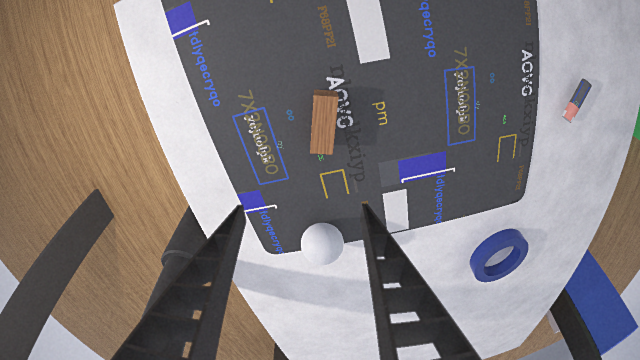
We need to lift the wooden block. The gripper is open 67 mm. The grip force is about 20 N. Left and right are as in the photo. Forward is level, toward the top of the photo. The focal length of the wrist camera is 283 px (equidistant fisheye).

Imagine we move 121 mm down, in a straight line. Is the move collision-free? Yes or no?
Yes

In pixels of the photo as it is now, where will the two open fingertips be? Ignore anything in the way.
[272, 131] and [344, 130]

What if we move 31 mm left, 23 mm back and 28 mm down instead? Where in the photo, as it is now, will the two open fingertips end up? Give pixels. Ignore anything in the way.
[216, 212] and [308, 213]

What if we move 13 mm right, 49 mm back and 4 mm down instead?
[275, 263] and [372, 262]

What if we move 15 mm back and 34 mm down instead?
[258, 198] and [353, 197]

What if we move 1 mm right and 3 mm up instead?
[245, 216] and [363, 216]

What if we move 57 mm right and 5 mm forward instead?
[344, 206] and [453, 203]

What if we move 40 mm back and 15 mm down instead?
[258, 243] and [353, 242]

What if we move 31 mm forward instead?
[236, 167] and [365, 165]
